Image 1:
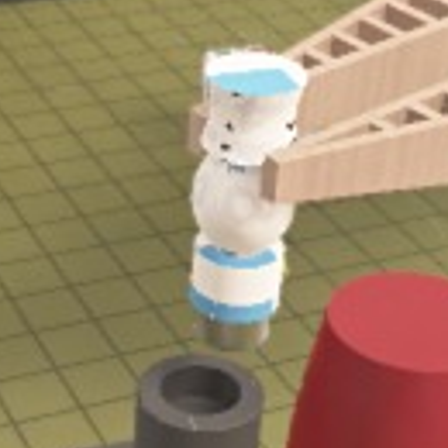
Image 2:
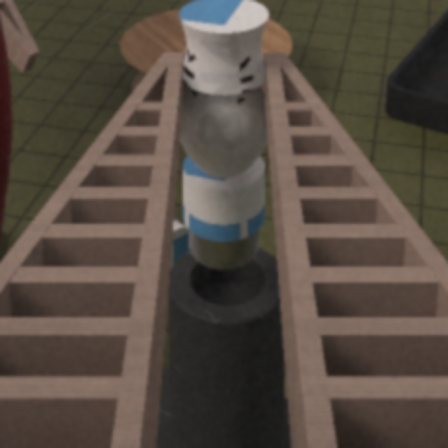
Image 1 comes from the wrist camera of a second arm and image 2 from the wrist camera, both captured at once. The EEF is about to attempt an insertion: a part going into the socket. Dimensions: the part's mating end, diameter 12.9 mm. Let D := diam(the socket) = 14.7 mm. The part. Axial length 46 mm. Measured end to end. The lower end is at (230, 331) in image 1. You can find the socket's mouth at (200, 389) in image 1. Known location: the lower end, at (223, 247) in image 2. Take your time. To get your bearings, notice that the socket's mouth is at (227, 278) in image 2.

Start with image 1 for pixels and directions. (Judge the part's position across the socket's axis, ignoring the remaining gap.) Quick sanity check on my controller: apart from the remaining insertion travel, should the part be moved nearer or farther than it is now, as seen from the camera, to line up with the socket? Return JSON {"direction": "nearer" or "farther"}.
{"direction": "nearer"}

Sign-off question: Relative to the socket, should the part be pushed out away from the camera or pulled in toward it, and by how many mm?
In toward the camera, 2.9 mm
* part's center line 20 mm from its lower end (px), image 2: (223, 150)
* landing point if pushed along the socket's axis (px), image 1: (225, 382)
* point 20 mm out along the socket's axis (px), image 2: (227, 186)
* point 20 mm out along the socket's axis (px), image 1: (208, 293)
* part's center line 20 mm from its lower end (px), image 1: (240, 228)

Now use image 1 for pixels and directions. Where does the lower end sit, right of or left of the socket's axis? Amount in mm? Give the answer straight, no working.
4.3 mm right
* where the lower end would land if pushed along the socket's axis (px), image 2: (223, 297)

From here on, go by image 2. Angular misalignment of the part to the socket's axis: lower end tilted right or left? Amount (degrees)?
0°

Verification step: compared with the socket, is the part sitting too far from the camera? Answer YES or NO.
NO

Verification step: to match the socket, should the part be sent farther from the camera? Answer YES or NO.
YES
